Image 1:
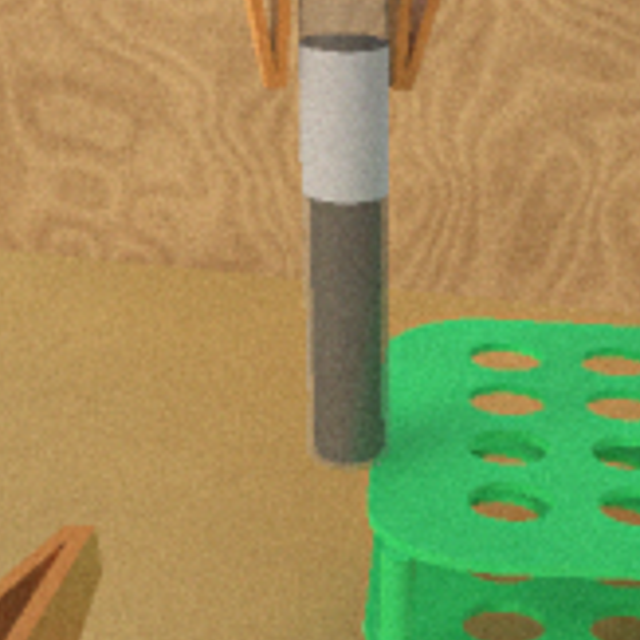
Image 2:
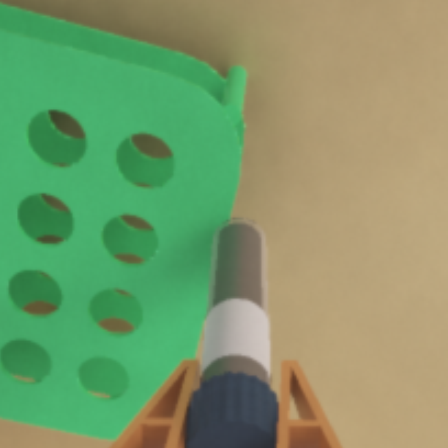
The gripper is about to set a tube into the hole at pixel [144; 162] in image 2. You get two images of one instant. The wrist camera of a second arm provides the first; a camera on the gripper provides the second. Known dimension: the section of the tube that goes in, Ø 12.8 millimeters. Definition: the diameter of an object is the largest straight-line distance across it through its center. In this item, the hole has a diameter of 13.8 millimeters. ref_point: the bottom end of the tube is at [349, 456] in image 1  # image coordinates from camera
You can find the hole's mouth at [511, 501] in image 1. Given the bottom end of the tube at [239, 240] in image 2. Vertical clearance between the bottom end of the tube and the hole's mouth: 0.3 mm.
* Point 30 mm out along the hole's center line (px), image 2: [126, 210]
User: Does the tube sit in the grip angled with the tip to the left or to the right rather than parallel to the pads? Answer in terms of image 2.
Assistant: Left
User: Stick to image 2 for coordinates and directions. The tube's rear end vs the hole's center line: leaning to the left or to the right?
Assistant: Right
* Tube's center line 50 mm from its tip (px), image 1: [345, 144]
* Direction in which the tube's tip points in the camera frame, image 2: [-0.05, -0.52, 0.86]
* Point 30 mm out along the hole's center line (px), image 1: [522, 316]
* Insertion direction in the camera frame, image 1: [-0.07, 0.89, 0.44]
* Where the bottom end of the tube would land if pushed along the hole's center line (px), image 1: [349, 457]
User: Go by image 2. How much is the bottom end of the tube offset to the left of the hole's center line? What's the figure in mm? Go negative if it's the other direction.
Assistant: -26
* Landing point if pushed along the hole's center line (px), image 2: [239, 240]
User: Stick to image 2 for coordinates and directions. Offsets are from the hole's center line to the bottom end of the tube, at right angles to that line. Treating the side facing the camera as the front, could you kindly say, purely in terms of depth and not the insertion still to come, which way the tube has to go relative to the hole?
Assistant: Toward the front
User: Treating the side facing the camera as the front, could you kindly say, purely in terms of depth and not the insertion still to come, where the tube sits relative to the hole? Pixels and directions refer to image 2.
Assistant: Behind it
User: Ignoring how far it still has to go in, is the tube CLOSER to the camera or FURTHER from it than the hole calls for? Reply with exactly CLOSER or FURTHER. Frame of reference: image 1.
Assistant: FURTHER
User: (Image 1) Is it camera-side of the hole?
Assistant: No.
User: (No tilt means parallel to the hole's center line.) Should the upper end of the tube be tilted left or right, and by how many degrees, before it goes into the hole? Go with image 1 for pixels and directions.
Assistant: Right, 2 degrees
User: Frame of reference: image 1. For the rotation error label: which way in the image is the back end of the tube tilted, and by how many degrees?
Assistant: Left, 2°
